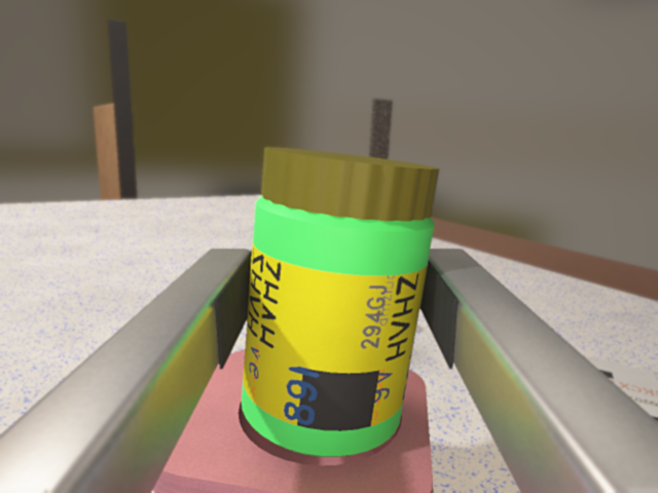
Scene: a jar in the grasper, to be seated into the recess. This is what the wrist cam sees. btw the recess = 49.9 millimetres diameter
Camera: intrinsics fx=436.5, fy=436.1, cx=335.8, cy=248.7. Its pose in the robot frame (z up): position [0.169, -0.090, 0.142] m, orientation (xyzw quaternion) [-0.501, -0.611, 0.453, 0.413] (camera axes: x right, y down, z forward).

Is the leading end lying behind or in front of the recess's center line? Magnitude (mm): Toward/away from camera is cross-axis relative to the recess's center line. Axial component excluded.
3 mm in front
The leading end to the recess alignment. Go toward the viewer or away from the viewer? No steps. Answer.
Away
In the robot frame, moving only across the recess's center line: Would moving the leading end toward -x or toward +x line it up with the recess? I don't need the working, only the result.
-x
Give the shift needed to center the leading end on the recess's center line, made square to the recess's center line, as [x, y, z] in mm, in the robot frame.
[-3.0, -0.6, 0.0]
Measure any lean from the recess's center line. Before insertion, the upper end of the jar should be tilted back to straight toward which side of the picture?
Left
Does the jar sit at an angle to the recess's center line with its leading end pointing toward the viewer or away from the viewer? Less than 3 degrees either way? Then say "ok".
ok
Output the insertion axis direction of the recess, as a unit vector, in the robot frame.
[0.00, 0.00, -1.00]
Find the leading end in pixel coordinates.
(321, 405)
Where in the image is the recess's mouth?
(320, 406)
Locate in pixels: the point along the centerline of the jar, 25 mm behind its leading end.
(330, 329)
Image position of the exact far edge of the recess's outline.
(322, 366)
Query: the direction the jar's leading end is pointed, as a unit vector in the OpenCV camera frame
[-0.12, 0.96, 0.24]
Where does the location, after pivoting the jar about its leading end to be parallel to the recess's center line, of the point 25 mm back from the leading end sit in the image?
(324, 329)
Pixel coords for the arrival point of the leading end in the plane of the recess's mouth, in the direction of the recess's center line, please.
(320, 413)
